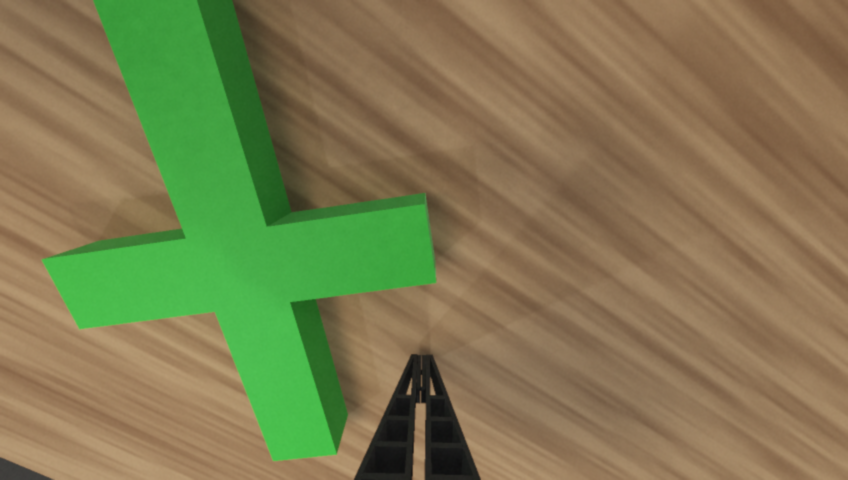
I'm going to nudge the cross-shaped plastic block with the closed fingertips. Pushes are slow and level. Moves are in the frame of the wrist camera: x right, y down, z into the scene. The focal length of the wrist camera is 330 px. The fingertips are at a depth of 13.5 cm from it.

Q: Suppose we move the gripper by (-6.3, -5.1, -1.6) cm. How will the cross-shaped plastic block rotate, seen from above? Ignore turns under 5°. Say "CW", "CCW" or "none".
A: none

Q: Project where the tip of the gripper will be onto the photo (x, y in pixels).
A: (247, 238)

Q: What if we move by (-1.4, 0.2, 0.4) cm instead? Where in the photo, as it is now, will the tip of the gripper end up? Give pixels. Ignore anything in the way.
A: (387, 362)

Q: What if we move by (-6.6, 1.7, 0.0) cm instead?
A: (259, 404)
